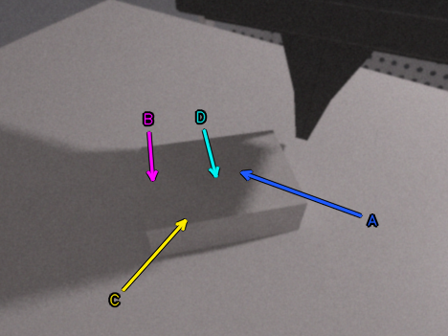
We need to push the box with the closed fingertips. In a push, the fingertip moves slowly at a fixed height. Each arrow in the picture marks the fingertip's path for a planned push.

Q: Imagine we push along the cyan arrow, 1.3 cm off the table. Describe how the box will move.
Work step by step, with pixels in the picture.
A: The push goes from (204, 130) to (215, 175).
In the picture, it goes mostly down.
The center of mass is at (218, 188).
The push's line passes through the center of mass.
Pushing down, through the center of mass, slides it with almost no turn.
Answer: It slides along with almost no turn.
